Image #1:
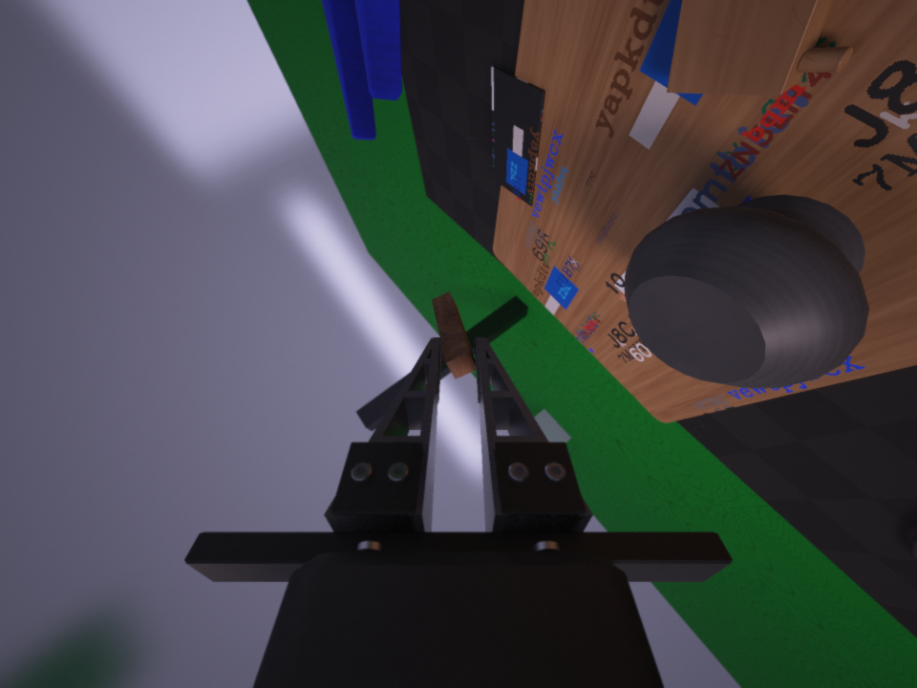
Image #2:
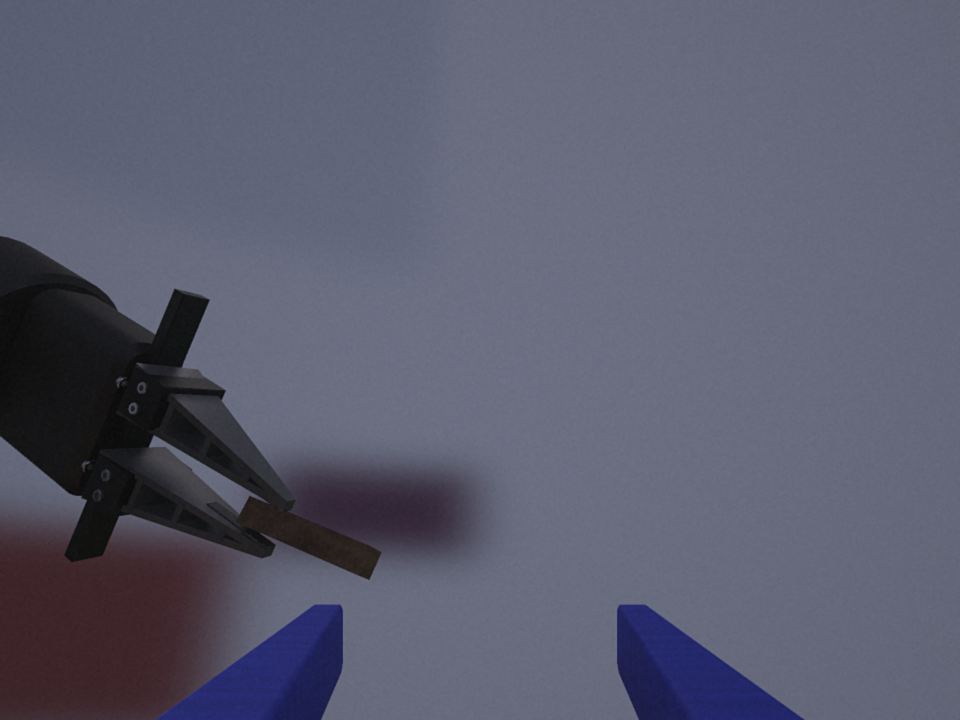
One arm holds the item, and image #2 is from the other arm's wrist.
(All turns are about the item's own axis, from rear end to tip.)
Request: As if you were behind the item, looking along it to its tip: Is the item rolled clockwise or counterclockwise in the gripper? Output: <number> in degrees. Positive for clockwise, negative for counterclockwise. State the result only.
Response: -23

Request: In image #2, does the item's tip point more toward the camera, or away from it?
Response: Toward

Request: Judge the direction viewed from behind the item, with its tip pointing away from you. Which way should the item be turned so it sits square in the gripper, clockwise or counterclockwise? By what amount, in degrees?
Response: Clockwise, 23°

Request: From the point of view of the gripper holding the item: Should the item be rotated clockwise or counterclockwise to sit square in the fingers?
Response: Clockwise
